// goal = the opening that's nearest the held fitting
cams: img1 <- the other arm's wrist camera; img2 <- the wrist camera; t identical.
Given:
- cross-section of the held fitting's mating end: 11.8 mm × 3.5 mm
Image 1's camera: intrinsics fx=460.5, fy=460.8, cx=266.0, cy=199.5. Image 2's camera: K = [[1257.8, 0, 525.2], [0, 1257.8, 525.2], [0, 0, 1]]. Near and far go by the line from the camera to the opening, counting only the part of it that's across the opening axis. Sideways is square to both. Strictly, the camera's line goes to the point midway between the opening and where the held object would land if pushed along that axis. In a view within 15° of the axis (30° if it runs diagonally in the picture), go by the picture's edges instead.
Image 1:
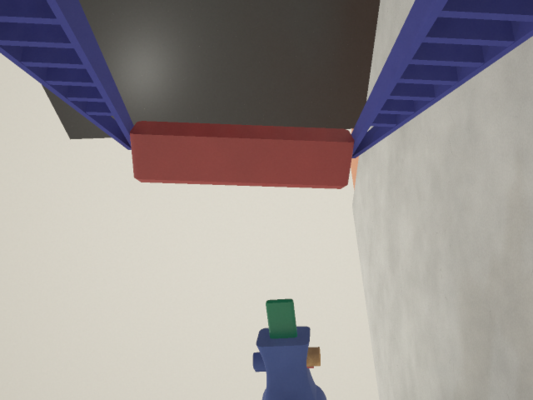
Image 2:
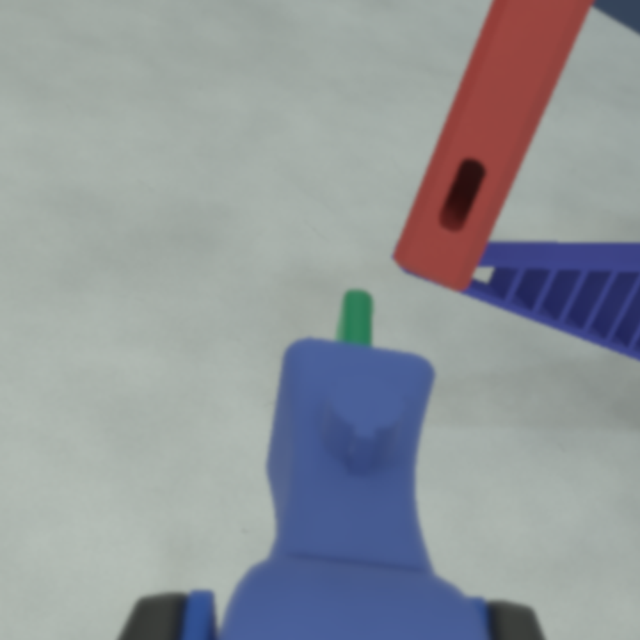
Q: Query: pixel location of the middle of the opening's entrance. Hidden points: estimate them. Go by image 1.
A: [298, 182]
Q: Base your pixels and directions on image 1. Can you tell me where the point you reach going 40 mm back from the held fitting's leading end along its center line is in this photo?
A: [289, 385]
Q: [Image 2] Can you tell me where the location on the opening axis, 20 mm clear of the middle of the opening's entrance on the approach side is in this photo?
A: [438, 245]
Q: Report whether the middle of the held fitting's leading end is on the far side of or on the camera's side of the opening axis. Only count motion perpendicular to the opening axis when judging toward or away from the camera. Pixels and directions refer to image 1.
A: far side
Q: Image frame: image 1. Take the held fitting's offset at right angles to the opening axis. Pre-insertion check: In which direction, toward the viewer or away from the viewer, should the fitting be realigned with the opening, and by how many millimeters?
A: Toward the viewer, 4.6 mm
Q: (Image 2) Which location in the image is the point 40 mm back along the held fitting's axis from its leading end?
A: [339, 597]
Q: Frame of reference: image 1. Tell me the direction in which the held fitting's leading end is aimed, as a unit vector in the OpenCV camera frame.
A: [-0.12, -0.97, -0.22]
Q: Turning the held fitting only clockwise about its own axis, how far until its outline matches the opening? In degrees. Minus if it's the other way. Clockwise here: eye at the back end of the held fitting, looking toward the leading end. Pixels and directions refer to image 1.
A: 8
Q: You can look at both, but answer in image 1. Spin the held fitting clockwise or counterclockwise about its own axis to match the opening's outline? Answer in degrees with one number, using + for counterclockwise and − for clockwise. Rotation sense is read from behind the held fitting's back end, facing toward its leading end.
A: -8
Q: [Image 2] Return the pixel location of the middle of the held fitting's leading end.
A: [352, 326]
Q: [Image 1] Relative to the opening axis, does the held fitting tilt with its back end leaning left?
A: no
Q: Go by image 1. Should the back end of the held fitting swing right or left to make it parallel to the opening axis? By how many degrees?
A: left, 11°
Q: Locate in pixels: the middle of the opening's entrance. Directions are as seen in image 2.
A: [461, 196]
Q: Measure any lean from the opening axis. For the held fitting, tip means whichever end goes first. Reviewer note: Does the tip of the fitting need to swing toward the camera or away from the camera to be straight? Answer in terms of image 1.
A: The tip needs to swing 14° toward the camera.
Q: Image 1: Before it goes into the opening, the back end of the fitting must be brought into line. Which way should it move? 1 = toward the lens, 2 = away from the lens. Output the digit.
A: 2
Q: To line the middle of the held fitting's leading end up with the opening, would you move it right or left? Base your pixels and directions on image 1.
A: right
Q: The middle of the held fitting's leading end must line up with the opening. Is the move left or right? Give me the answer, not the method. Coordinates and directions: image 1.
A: right
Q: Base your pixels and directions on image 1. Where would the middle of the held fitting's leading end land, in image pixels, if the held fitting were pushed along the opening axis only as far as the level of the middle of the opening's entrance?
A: [289, 176]
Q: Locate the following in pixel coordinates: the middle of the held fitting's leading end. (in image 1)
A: [279, 300]
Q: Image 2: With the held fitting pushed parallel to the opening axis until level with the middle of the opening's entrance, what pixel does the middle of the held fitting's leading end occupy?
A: [438, 166]
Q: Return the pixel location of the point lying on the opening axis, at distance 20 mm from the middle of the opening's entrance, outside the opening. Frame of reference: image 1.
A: [294, 230]
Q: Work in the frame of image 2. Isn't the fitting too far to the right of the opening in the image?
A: No
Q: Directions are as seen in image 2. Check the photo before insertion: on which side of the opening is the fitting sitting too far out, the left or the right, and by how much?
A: The left, 5.1 mm
